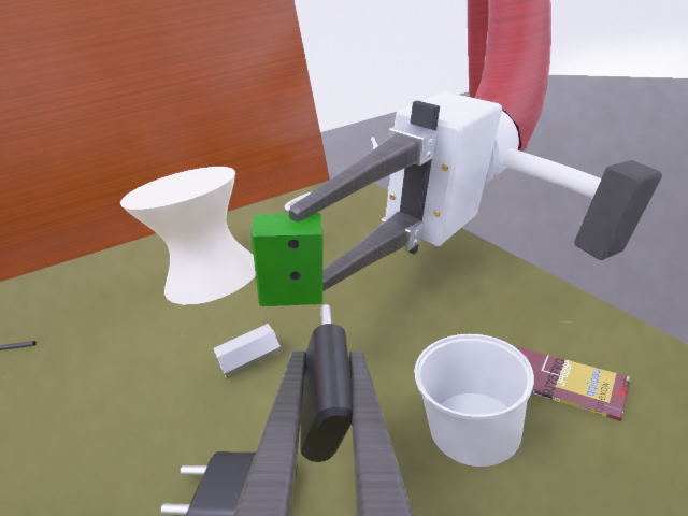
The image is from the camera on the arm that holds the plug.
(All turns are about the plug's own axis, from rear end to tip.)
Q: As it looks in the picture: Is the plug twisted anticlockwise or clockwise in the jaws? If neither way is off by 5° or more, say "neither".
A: clockwise
